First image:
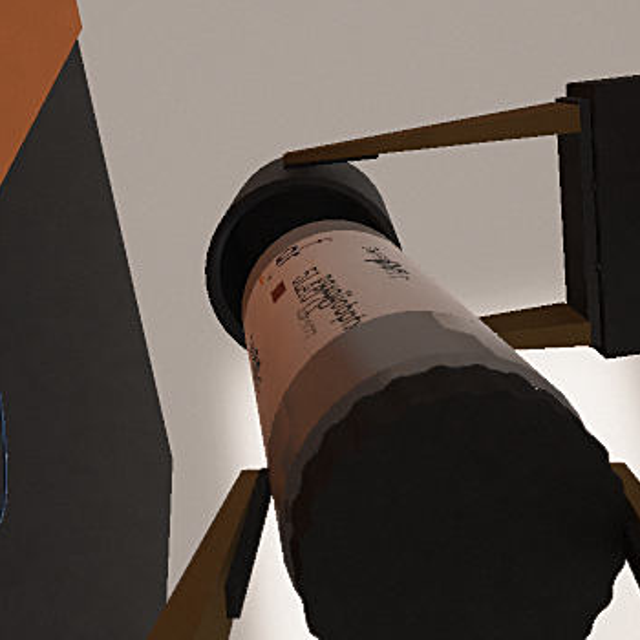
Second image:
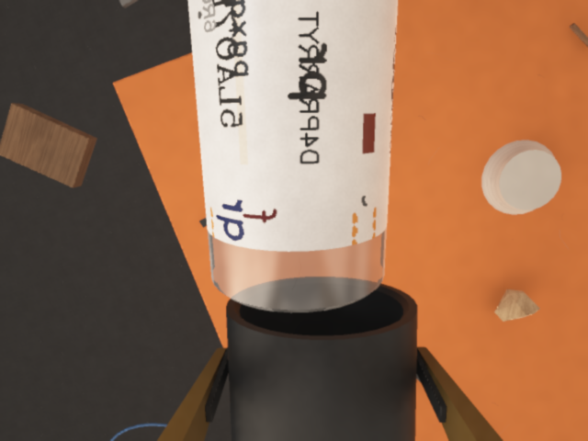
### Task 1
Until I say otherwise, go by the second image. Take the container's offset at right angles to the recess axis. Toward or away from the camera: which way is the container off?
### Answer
Toward the camera
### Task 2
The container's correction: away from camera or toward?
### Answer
Away from the camera.
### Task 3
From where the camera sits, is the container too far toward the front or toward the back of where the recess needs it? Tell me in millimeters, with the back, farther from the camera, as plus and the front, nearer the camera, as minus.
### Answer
-8.6 mm
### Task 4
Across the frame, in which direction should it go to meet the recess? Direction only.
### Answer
right
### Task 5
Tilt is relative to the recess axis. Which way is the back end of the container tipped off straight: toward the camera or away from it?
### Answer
The back end is tipped toward the camera.
